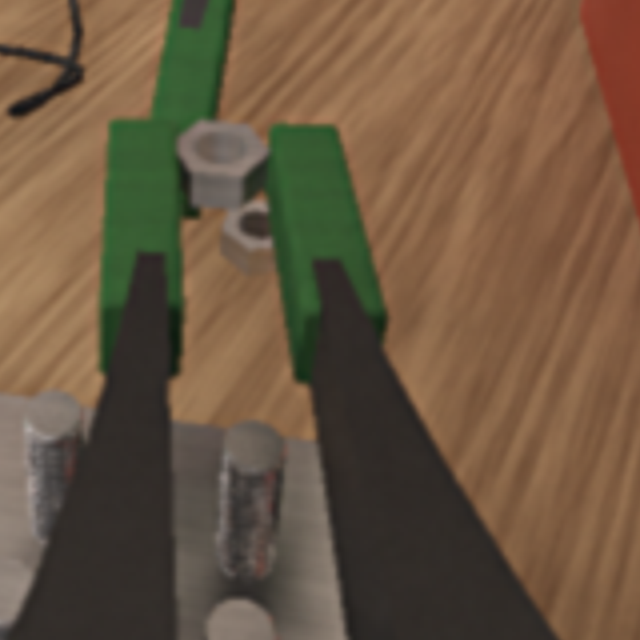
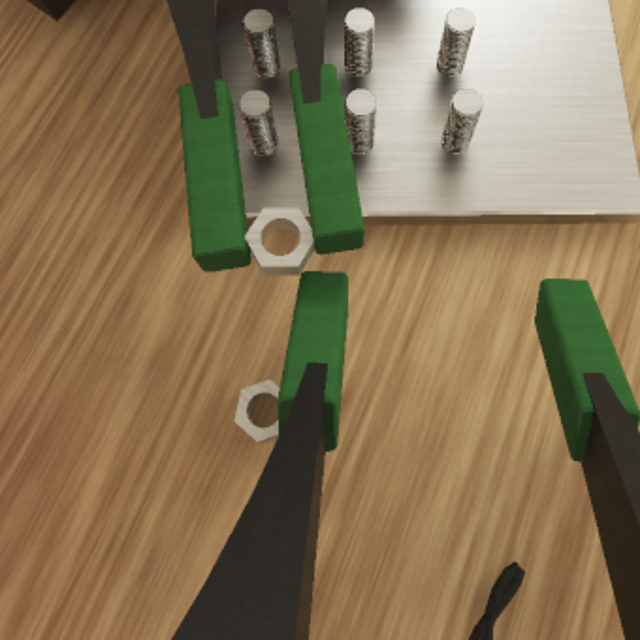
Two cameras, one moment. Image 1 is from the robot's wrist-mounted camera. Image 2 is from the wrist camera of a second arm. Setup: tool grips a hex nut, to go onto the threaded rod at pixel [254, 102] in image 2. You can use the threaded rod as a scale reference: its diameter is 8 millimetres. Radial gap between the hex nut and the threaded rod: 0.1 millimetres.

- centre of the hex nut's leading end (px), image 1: (219, 182)
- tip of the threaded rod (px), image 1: (255, 444)
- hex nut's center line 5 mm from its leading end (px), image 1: (220, 156)
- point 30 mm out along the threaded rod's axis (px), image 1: (271, 265)
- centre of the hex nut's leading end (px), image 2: (282, 247)
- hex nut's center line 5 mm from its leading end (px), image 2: (281, 239)
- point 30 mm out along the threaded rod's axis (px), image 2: (238, 32)
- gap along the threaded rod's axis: 0.0086 m
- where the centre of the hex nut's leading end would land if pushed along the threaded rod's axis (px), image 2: (285, 259)
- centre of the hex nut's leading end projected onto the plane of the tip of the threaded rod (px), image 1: (217, 225)
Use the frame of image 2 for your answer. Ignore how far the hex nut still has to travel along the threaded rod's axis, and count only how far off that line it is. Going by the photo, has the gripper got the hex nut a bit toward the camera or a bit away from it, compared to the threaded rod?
A bit toward the camera, 41.0 mm.
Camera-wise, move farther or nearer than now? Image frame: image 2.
Farther
